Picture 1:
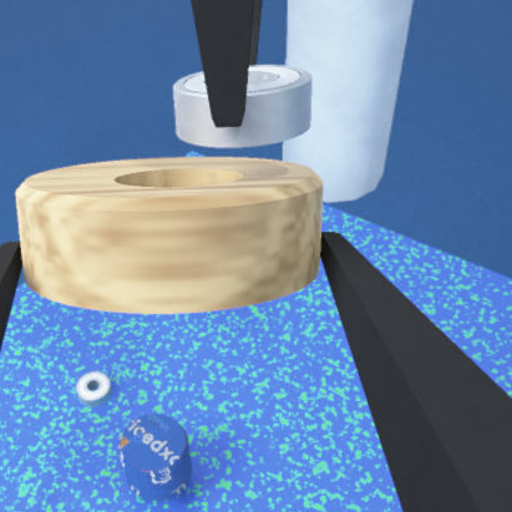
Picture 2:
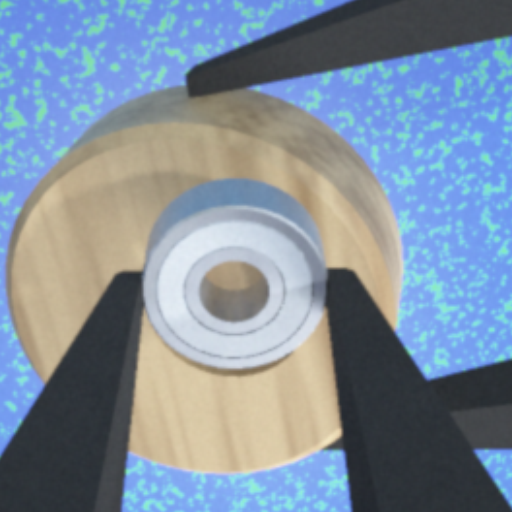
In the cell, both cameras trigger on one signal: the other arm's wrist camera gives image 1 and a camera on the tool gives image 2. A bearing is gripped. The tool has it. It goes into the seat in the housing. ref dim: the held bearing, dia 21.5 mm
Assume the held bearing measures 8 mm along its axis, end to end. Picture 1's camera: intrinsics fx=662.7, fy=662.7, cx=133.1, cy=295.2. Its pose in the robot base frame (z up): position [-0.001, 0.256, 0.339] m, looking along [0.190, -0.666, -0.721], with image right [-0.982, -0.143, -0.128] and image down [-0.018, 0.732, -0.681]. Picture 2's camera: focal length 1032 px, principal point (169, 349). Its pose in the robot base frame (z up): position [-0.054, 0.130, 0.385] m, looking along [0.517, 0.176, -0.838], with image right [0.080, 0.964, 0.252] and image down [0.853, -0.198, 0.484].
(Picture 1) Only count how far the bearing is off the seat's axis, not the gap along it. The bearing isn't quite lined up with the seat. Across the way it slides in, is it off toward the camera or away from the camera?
toward
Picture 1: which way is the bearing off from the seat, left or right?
right
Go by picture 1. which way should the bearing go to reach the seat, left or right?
left
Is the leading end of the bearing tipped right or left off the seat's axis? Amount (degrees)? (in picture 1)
right, 2°
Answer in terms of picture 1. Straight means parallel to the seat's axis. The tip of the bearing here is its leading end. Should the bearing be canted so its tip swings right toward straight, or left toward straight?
Left
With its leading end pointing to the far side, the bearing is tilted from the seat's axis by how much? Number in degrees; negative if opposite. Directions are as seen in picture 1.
11
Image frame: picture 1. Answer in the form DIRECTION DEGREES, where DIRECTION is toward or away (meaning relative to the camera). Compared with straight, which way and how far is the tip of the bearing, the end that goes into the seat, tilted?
away 11
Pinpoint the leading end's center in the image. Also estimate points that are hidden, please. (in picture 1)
(242, 127)
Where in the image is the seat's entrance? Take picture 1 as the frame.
(178, 177)
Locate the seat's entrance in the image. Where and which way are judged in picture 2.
(224, 306)
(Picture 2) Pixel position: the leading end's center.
(234, 260)
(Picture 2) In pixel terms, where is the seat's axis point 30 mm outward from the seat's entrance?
(168, 438)
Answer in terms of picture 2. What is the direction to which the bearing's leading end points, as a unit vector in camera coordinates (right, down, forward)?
[0.05, -0.54, 0.84]
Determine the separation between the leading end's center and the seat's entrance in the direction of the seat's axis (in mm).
8.3 mm
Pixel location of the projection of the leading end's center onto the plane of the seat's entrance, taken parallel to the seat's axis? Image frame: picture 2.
(246, 231)
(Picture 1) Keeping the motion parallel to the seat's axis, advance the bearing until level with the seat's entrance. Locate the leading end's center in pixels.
(242, 179)
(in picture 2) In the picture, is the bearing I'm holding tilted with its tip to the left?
Yes
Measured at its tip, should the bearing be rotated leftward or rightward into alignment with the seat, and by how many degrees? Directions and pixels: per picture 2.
Rightward, 11°
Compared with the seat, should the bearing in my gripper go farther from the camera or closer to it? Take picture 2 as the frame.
It should go farther from the camera.
